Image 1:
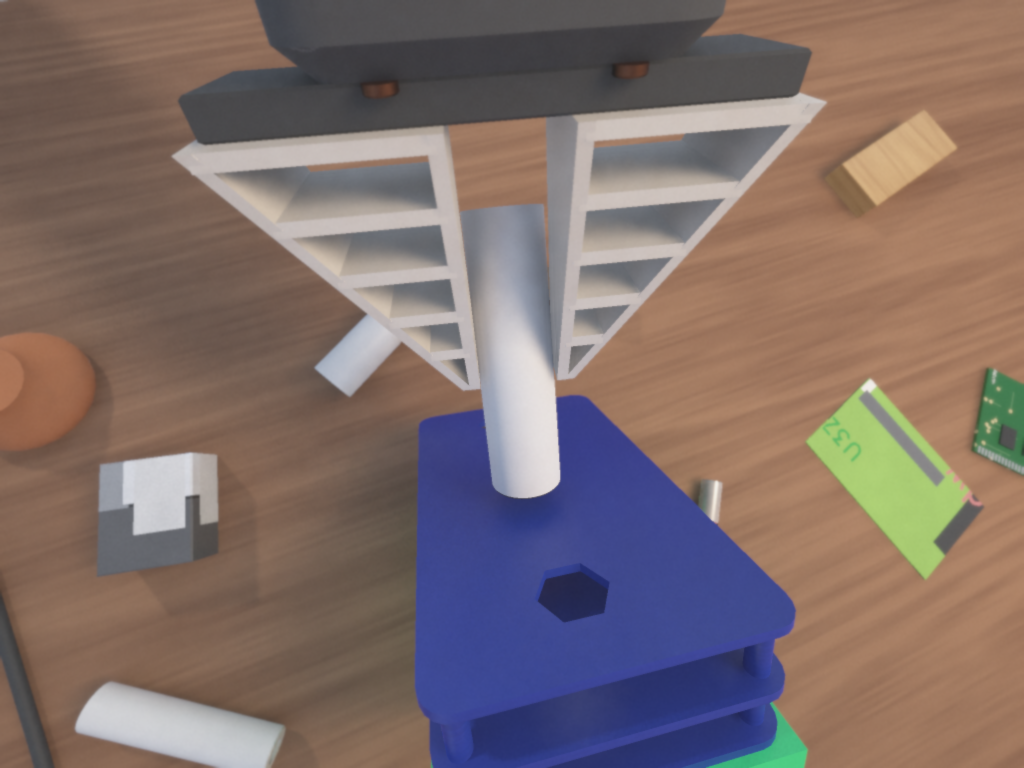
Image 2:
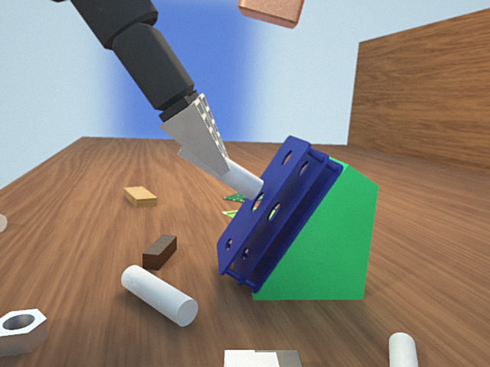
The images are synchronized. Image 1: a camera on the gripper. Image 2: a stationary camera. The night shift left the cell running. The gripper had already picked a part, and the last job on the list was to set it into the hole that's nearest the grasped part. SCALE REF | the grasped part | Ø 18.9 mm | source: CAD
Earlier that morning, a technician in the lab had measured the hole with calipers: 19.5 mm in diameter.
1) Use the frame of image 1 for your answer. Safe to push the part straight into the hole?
No. Move the part 0.84 cm to the far side. Then slide it straight in.
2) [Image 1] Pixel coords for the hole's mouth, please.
(525, 480)
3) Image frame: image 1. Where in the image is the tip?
(526, 478)
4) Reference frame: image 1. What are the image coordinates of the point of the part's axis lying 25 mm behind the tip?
(518, 394)
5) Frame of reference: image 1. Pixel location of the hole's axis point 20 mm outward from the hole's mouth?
(520, 419)
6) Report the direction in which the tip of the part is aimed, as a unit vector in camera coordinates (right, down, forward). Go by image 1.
[0.09, 0.94, 0.33]
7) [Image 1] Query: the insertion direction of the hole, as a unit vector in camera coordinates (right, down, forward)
[0.09, 0.94, 0.33]
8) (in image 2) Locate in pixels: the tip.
(256, 190)
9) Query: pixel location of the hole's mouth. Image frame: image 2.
(256, 201)
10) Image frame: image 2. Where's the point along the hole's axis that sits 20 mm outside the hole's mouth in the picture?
(237, 189)
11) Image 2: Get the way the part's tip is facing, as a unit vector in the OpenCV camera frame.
[0.83, 0.52, 0.21]
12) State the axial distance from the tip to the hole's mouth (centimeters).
0.59
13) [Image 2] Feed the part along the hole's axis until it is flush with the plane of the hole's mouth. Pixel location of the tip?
(262, 194)
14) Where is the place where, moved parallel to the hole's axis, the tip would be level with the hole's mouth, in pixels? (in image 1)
(527, 496)
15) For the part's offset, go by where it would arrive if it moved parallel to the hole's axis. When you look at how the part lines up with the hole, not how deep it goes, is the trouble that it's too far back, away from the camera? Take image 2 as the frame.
No
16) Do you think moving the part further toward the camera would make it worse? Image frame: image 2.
Yes
